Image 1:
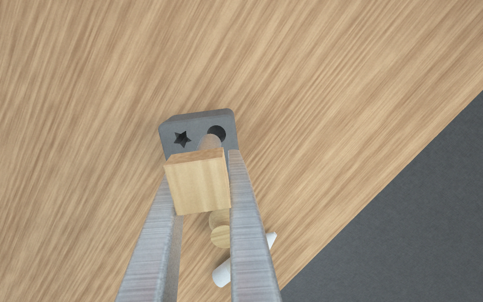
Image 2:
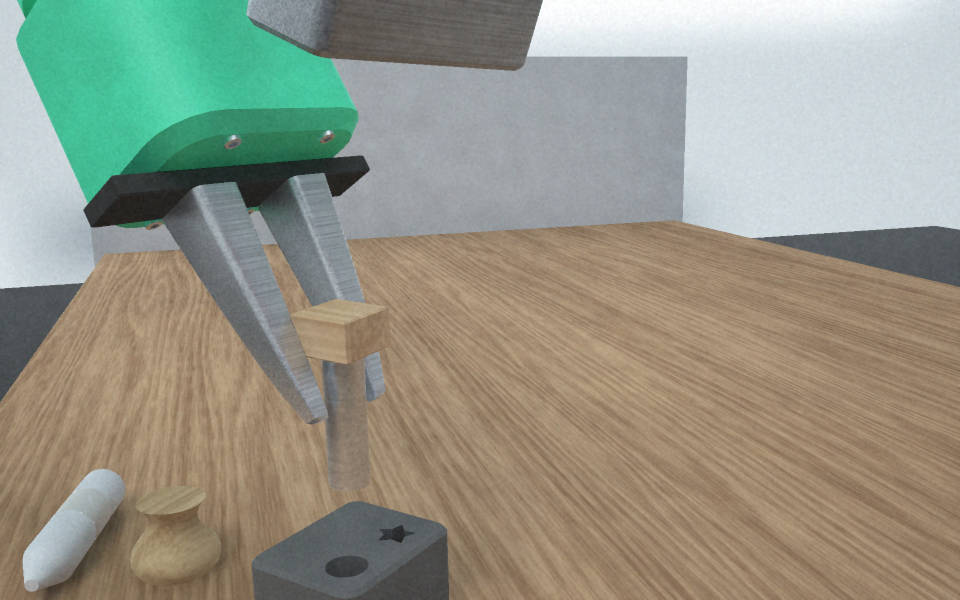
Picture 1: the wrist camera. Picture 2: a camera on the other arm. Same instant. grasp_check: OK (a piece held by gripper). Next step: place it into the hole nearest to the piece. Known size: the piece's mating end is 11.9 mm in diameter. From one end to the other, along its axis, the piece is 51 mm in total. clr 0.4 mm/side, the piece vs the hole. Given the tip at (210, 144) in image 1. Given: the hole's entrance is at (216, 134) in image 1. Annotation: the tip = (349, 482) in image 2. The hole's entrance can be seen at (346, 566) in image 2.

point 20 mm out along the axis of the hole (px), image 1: (213, 143)
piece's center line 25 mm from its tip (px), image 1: (206, 160)
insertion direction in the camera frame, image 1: [-0.02, -0.35, 0.94]
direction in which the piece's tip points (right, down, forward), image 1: [-0.05, -0.33, 0.94]
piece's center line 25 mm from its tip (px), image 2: (345, 400)
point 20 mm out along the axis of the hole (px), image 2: (343, 503)
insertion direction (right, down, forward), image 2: [0.02, 0.98, 0.21]
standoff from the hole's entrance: 27 mm
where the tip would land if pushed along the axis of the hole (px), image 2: (354, 566)
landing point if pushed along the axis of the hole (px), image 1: (214, 131)

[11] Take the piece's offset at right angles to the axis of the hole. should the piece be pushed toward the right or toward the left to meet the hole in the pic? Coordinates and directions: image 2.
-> toward the left

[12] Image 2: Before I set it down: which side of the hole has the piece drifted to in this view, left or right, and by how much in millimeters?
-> Right, 2 millimeters

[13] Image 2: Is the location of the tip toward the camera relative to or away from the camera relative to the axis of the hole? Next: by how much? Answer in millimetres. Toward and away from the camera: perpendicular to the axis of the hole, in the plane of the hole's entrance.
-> toward, 1 mm

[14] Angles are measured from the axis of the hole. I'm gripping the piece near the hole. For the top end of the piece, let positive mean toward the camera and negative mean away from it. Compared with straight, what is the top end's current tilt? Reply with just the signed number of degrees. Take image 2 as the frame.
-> 2

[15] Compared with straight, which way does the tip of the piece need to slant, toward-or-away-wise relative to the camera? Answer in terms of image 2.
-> Toward the camera

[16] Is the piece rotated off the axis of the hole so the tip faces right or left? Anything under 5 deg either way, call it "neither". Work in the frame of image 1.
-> neither
